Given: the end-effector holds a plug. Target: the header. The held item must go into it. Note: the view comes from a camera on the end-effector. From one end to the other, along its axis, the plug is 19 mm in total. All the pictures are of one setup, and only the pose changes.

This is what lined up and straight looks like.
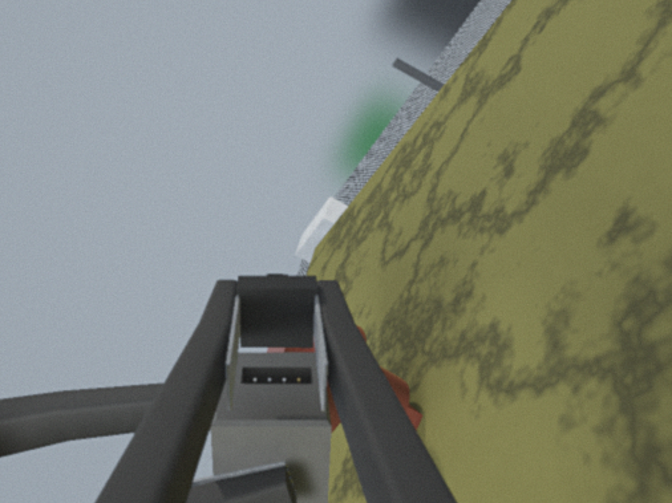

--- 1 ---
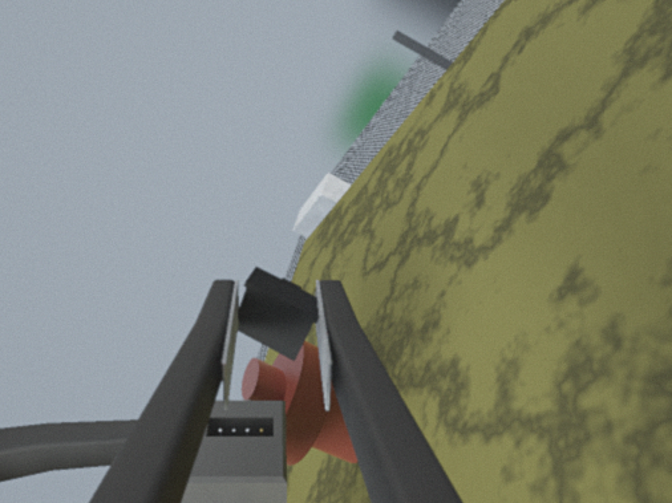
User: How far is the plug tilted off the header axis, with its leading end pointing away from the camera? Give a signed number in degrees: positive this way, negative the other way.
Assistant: 12
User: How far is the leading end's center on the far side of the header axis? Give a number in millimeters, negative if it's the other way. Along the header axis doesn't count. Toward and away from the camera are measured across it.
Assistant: 1
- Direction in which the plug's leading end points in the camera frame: [-0.29, 0.79, 0.53]

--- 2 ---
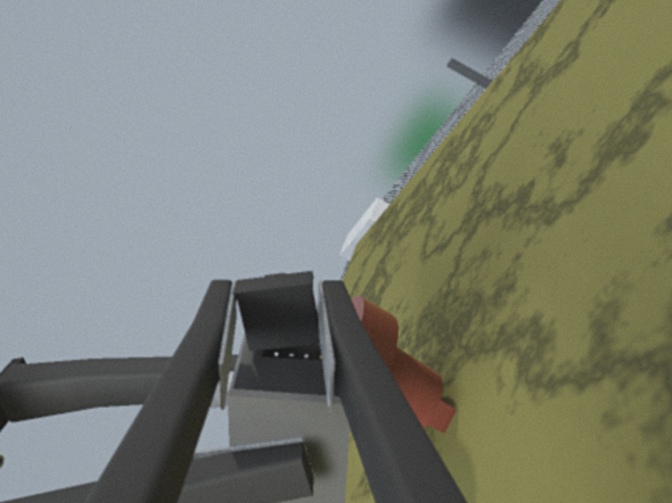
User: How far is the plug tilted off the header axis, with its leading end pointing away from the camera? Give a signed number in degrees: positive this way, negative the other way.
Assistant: -1
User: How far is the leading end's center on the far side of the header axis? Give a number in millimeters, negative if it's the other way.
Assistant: 0
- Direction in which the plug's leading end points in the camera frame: [0.19, 0.93, 0.31]

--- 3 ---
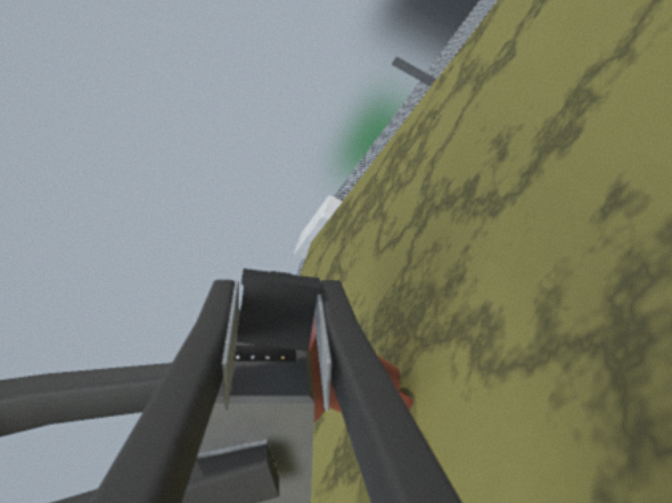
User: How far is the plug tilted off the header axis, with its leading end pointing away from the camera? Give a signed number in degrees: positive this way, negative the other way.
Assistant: -8
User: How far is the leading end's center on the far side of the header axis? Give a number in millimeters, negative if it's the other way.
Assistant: 0
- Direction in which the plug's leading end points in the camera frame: [-0.14, 0.97, 0.20]

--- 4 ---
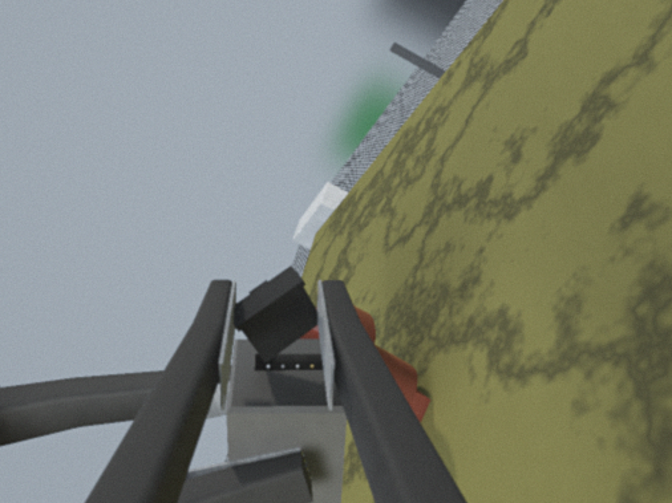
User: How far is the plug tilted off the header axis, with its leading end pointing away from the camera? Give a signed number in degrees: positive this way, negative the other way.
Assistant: 19
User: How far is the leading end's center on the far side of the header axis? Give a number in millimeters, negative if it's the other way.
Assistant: 2
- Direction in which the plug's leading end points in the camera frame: [0.37, 0.72, 0.59]

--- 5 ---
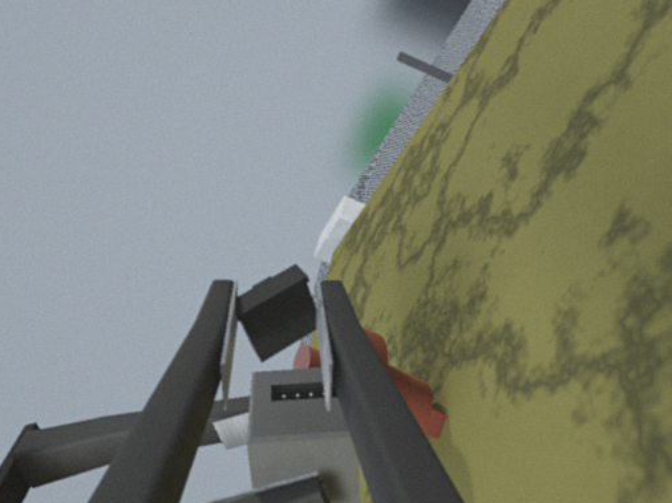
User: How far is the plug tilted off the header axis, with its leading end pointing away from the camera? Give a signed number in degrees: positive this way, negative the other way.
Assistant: 10
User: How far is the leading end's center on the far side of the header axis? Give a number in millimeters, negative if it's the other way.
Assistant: -6
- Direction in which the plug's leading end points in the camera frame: [0.29, 0.83, 0.48]

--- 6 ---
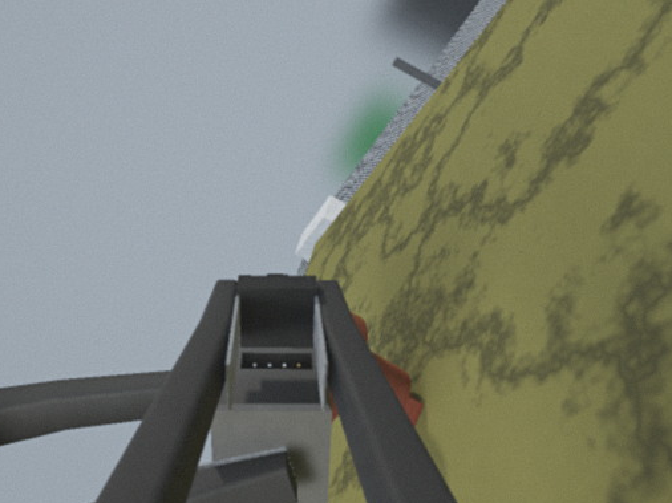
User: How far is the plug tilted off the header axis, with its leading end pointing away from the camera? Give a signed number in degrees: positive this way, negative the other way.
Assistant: 0
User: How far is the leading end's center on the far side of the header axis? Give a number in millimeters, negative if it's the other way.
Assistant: 0
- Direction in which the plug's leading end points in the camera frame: [-0.01, 0.94, 0.33]

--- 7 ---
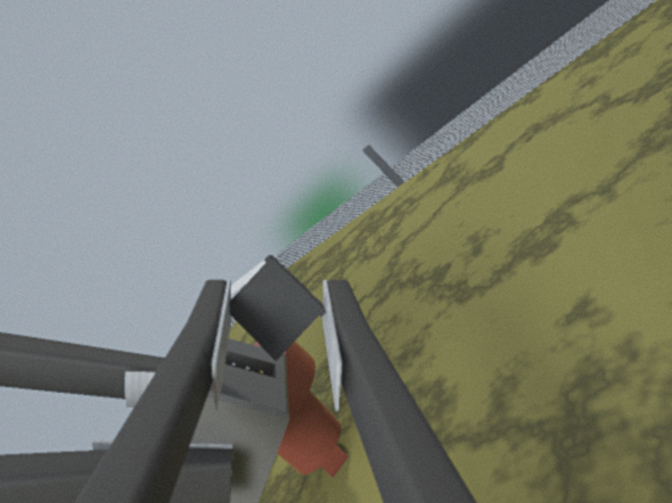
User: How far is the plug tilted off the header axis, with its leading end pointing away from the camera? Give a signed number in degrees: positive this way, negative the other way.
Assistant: -13
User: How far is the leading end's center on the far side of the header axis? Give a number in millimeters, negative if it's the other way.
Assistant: -5
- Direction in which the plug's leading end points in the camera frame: [-0.68, 0.73, 0.01]
